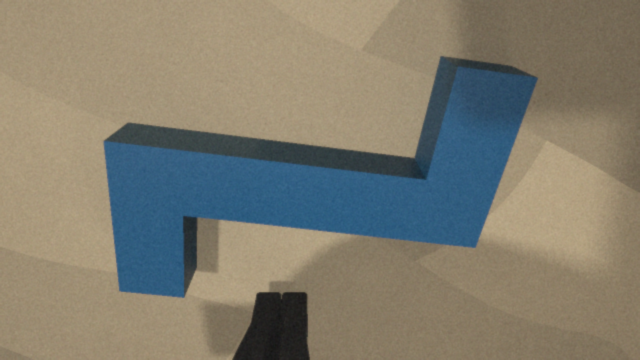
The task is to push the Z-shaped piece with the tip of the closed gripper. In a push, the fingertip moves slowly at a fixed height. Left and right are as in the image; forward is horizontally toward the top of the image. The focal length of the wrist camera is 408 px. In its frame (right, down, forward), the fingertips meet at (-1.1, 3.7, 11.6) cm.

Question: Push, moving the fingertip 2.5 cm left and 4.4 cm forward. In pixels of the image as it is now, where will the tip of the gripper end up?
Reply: (167, 170)

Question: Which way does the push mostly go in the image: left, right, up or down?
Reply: up

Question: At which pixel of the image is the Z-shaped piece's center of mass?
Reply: (303, 185)

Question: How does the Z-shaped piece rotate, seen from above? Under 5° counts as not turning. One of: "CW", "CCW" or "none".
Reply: CW
